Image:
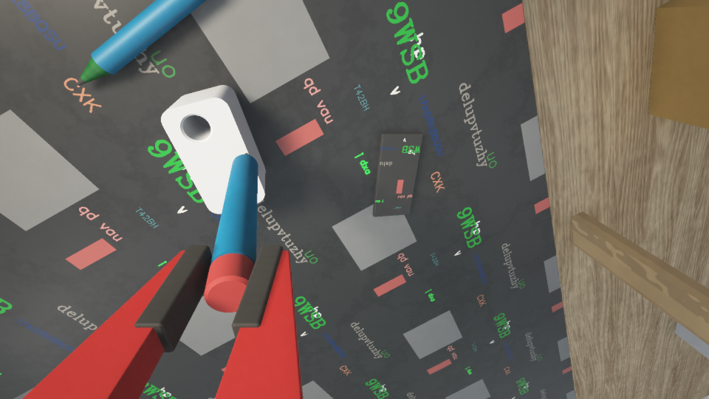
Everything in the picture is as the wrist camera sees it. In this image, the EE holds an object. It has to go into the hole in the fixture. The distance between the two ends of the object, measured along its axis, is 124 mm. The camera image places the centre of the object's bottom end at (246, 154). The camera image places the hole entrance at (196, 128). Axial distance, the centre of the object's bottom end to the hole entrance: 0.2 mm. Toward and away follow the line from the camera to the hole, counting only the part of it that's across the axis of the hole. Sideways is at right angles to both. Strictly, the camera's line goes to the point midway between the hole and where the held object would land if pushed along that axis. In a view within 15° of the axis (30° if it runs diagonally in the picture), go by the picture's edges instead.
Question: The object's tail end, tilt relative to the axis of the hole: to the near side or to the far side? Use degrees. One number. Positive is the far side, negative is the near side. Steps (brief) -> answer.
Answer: If it were straight, the object would be seen about 21° from end-on
It's seen about 19° from end-on
Its tail end leans 21 - 19 = 2° to the near side, so its leading end points to the far side
Answer: -2
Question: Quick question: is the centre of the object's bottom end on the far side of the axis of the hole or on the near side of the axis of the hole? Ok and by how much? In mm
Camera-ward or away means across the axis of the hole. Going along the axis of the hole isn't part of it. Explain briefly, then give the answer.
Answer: Leading end at (246, 154), hole at (196, 128)
Gap along the axis ≈ 0.2 mm
Pushed straight in, it lands at (246, 153)
Its miss has a component of 5.3 px to the far side
Scale that way ≈ 1.57 px/mm
Offset = 5.3 / 1.57 = 3.4 mm
Answer: 3.4 mm to the far side
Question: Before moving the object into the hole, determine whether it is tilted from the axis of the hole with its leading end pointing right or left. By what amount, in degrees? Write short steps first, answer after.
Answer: Leading end at (246, 154)
50 mm back along its center line: (242, 187)
If it were straight, that would be at (240, 190)
The difference has a component of 0.7 px right
At about 2.17 px/mm, that's 0.7 / 2.17 = 0.3 mm
Its tail end leans asin(0.3 / 50) = 0° that way
Answer: 0°
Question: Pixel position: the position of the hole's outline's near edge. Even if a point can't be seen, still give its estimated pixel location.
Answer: (200, 117)
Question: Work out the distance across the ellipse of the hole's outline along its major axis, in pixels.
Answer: 29
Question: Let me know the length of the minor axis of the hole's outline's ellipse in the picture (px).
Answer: 24
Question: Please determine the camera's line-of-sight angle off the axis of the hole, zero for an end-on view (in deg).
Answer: 20
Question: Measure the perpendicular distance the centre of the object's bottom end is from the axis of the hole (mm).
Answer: 30.6
